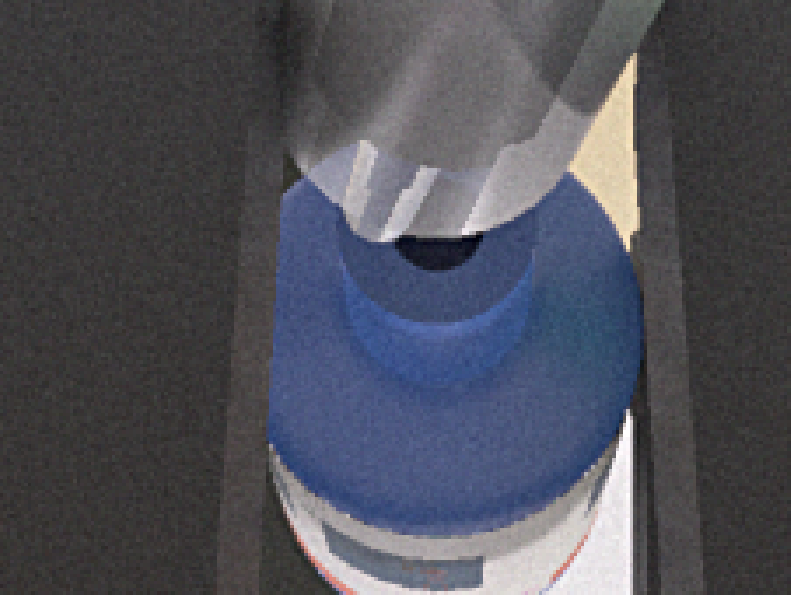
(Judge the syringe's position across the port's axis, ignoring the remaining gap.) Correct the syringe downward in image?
No
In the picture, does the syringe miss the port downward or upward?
It misses downward in the picture.
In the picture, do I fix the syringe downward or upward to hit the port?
Fix it upward in the picture.
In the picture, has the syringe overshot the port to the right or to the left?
It has overshot to the left.
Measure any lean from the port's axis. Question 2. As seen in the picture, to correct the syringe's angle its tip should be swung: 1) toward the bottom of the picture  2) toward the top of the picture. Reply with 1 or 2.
2
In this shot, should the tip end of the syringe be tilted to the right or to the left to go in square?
It should be tilted to the right.
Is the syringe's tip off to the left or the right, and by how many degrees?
The left, 8°
